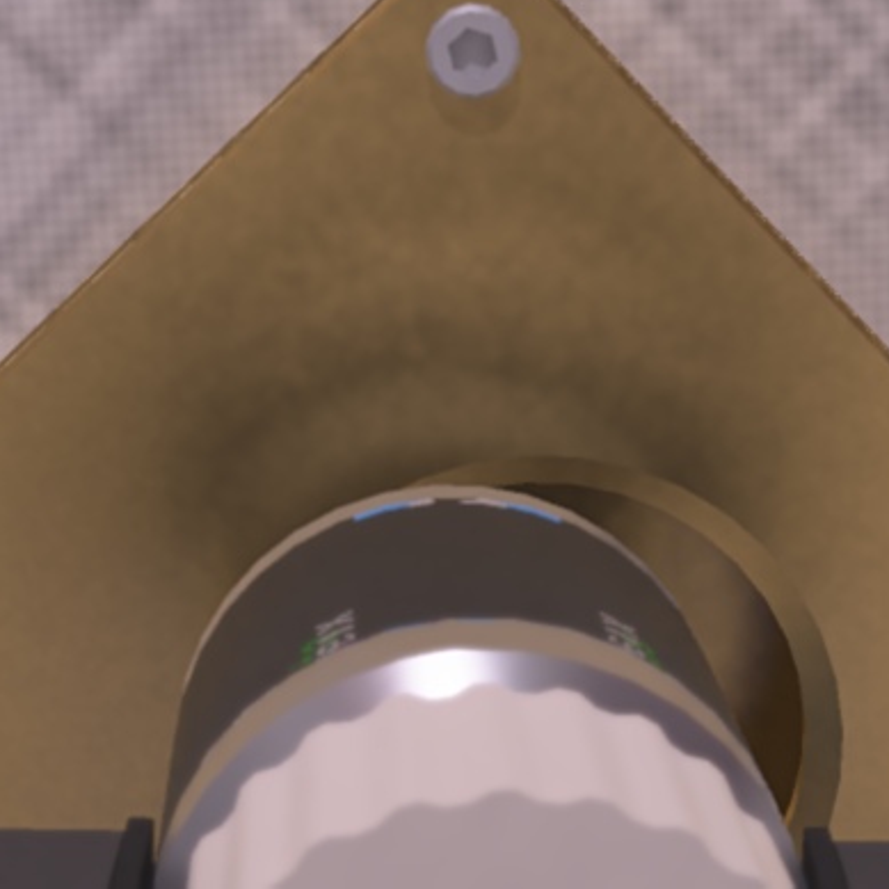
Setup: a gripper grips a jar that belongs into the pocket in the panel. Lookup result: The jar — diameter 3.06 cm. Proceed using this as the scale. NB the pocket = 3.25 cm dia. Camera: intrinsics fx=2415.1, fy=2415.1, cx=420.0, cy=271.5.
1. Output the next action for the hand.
Swing the jar's back end 3.2° left, pivoting on its leading end. Shift the jar 5.6 mm right and 4.0 mm to the far side. Then guide it straight in.
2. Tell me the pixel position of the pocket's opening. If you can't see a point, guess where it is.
[541, 747]
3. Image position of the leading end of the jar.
[445, 734]
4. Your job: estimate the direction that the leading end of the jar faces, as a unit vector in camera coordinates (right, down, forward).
[-0.04, -0.18, 0.98]
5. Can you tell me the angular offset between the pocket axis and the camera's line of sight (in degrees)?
21.4
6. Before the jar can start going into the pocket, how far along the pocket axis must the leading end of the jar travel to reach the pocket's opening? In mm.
7.4 mm
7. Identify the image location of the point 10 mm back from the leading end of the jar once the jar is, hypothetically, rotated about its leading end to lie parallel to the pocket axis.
[445, 802]
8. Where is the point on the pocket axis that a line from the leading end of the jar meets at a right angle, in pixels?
[546, 795]
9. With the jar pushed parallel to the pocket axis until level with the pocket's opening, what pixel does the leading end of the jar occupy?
[445, 689]
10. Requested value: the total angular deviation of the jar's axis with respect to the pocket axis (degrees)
3.2
